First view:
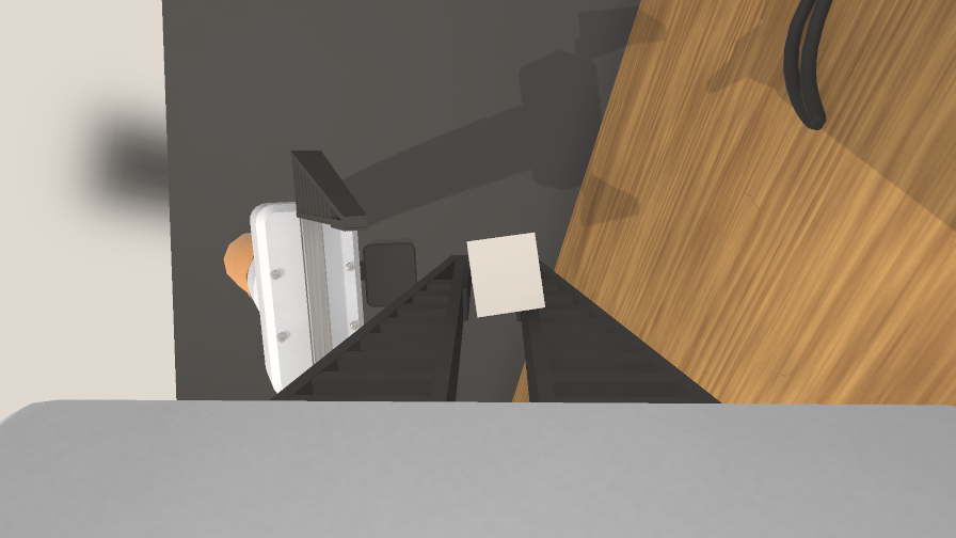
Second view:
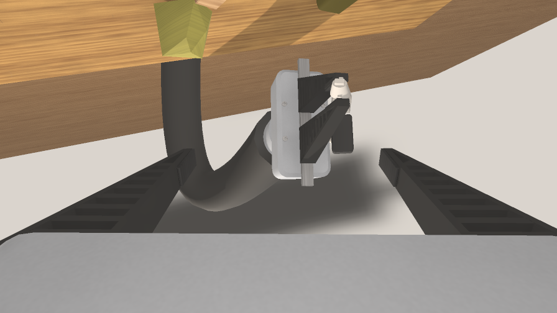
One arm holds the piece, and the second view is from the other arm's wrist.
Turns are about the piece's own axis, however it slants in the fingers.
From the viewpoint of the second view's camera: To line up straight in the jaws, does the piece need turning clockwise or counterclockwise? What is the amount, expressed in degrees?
8° counterclockwise
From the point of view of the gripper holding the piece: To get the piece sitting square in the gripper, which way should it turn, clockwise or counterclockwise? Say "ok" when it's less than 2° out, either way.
clockwise
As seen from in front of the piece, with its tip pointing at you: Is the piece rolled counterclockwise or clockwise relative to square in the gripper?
clockwise
